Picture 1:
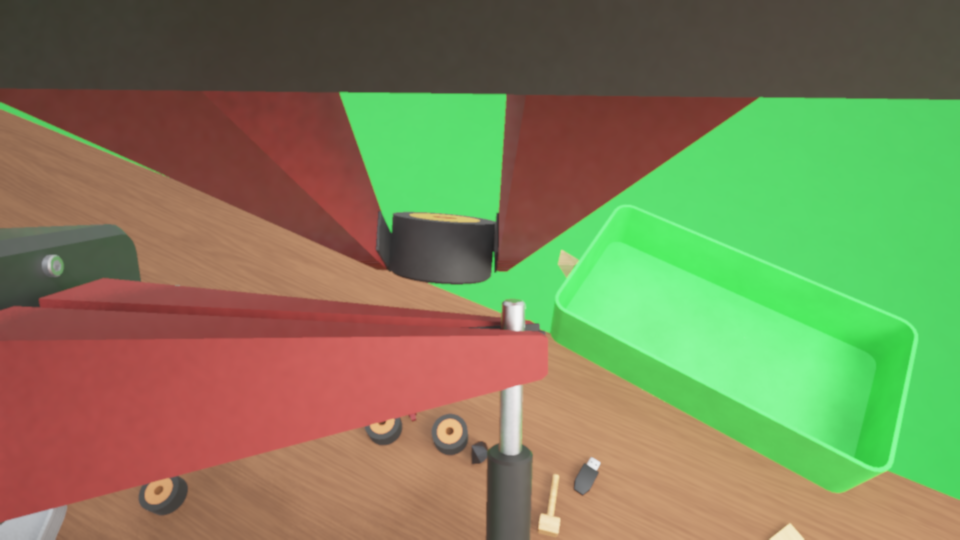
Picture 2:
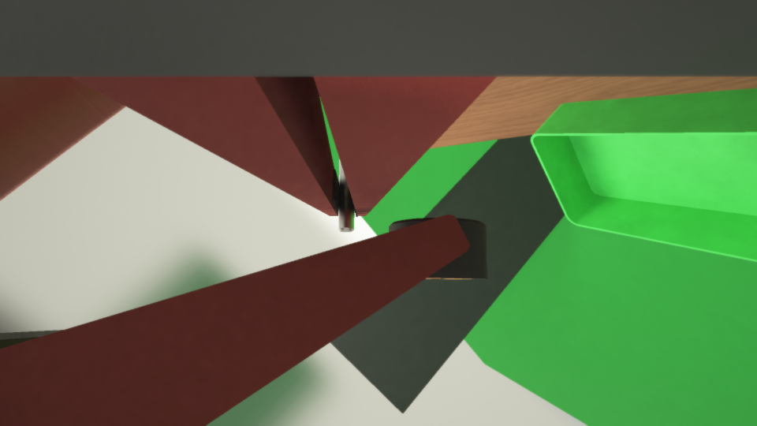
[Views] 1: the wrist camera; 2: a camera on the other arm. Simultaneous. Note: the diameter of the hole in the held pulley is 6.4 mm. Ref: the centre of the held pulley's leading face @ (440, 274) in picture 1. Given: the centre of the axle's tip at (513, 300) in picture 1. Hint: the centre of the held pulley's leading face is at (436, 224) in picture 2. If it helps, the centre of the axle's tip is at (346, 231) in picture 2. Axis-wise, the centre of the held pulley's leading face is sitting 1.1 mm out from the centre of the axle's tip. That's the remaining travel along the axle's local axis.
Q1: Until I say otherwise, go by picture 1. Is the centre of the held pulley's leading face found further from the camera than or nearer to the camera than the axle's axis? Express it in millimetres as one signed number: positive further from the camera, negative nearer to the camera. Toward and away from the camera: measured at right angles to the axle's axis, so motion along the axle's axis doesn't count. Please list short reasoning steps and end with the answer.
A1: Picture 1: leading end at (440, 274), axle at (513, 300)
Picture 2: leading end at (436, 224), axle at (346, 231)
Let g be the gap along the axis, d the offset away from picture 1's camera, and s the offset to the right in picture 1
s ≈ -17.4 mm
In picture 1 it looks 6.5 mm out along the axis: 0.97 g + 0.23 d + 0.02 s = 6.5
In picture 2 it looks 25.2 mm across the axis (right is positive): 1.0 d - 0.01 s = 25.2
Solving: g = 1.1 mm, d = 25.0 mm
Answer: 25.0

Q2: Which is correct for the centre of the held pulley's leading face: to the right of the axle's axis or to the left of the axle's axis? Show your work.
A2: Leading end at (440, 274), axle at (513, 300)
Gap along the axis ≈ 1.1 mm
Pushed straight on, it lands at (440, 278)
Its miss has a component of 72.5 px to the left
Scale that way ≈ 4.16 px/mm
Offset = 72.5 / 4.16 = 17.4 mm
Answer: left

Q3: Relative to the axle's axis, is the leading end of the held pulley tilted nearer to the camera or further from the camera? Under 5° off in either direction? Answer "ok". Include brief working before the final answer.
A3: Leading end at (440, 274)
10 mm back along its center line: (443, 236)
If it were straight, that would be at (440, 236)
The difference has a component of 0.0 px nearer to the camera
At about 0.48 px/mm, that's 0.0 / 0.48 = 0.0 mm
Its back end leans asin(0.0 / 10) = 0° that way
Answer: ok

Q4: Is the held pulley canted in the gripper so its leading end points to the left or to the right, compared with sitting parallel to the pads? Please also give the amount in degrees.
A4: left, 5°
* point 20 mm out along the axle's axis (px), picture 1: (515, 208)
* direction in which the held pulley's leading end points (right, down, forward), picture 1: [-0.09, 0.98, 0.18]
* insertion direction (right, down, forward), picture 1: [-0.01, 0.99, 0.17]
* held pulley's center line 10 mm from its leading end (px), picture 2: (437, 260)
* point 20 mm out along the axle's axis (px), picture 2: (344, 295)
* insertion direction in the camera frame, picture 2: [0.00, -0.97, 0.24]
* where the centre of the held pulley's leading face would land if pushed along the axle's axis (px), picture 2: (436, 220)

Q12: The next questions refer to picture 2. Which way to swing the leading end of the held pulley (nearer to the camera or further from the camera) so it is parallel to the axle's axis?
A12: further

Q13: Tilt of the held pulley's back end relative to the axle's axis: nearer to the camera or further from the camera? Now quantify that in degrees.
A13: further, 4°
